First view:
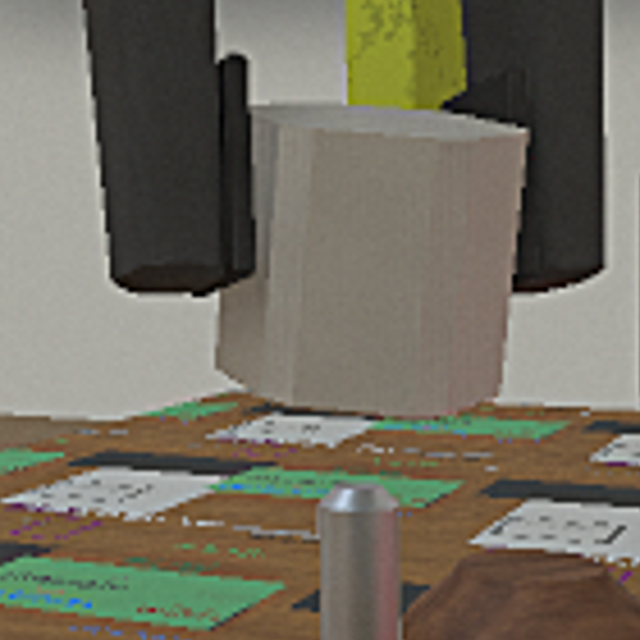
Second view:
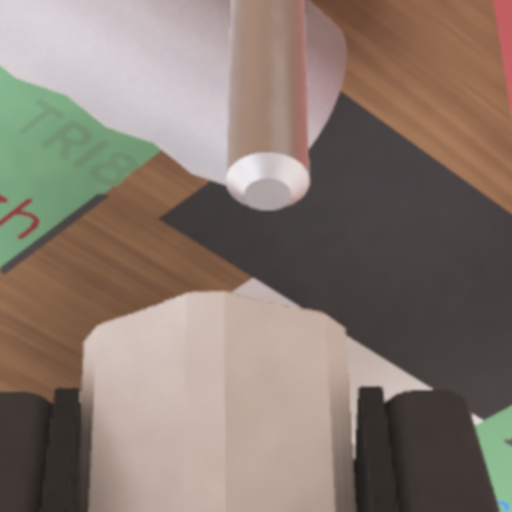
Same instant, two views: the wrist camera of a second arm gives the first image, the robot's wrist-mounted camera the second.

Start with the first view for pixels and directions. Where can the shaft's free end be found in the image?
(359, 485)
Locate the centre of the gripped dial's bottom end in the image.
(356, 379)
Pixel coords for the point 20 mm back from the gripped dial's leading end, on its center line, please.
(378, 128)
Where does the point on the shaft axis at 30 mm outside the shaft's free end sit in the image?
(356, 134)
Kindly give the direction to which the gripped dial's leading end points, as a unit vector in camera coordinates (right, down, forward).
[-0.07, 0.98, 0.18]
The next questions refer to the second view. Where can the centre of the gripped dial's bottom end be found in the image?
(219, 356)
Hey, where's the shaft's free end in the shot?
(267, 194)
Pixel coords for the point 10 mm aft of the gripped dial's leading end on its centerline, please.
(219, 472)
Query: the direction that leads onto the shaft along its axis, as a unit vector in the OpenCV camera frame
[0.02, -0.68, 0.73]
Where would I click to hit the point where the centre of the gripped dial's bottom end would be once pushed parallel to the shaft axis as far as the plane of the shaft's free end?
(222, 260)
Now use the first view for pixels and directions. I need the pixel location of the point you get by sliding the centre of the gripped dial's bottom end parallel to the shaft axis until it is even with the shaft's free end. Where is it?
(357, 507)
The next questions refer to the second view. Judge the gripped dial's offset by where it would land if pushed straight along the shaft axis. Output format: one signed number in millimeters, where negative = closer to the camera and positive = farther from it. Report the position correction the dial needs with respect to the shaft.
-9
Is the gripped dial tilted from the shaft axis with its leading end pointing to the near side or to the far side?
near side
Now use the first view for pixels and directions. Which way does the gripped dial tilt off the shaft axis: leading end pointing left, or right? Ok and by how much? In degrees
left, 5.3 degrees
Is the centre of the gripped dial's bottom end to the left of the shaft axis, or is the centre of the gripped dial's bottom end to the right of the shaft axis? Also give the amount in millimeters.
0 mm
